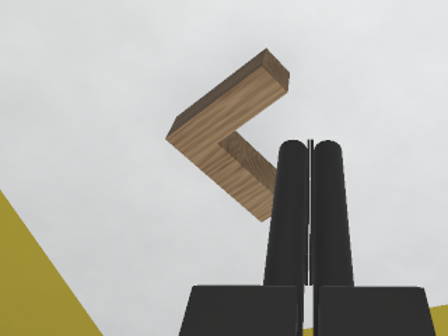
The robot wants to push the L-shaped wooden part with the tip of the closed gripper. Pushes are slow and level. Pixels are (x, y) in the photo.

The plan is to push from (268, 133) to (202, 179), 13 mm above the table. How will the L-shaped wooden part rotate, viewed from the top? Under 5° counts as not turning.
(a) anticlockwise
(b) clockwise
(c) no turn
b

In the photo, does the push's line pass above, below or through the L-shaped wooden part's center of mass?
Below it

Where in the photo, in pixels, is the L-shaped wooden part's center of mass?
(235, 136)

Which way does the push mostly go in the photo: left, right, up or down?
left
